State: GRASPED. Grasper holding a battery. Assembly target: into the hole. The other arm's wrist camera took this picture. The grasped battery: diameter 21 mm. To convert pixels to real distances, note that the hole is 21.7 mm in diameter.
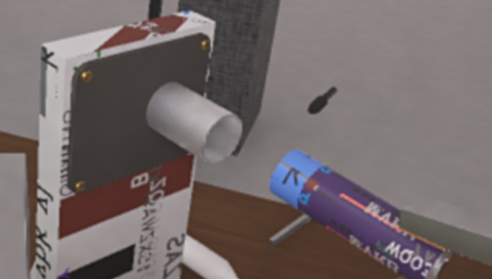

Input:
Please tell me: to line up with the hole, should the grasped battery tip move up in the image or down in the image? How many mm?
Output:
2 mm down
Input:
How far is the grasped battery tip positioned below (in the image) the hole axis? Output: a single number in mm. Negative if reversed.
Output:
-2
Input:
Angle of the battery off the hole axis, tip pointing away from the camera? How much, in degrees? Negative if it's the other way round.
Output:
-8
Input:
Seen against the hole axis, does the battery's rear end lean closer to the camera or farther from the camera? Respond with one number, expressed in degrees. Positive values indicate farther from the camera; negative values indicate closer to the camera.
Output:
8
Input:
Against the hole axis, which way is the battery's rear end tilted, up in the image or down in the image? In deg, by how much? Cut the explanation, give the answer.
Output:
1° down
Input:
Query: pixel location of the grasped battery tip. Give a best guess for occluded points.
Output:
[284, 171]
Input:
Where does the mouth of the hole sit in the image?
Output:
[222, 139]
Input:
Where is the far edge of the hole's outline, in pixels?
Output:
[234, 146]
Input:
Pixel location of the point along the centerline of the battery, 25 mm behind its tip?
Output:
[335, 202]
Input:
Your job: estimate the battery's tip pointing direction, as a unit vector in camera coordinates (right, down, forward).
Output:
[-0.69, -0.48, 0.54]
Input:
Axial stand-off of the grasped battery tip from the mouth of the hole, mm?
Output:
33 mm
